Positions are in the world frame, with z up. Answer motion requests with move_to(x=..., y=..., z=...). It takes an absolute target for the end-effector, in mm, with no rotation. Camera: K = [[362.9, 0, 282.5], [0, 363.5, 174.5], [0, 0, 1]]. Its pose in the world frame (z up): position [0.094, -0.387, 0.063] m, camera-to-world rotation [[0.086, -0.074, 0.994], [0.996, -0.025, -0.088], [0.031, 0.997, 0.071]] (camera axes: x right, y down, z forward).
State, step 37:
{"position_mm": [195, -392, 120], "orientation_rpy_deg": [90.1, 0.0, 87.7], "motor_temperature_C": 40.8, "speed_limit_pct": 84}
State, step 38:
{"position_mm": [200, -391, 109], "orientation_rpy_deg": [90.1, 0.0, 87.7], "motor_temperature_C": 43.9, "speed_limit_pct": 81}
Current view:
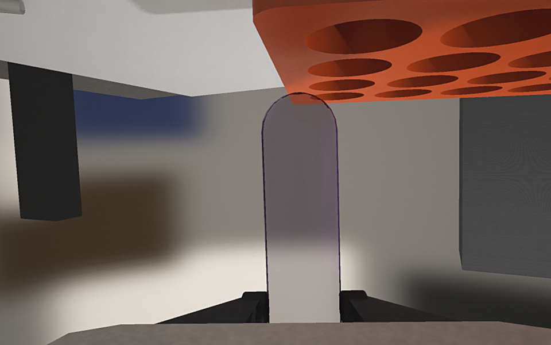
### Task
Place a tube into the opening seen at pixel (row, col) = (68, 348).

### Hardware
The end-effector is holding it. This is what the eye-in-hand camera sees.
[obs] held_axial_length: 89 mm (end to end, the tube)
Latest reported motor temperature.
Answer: 43.9 C
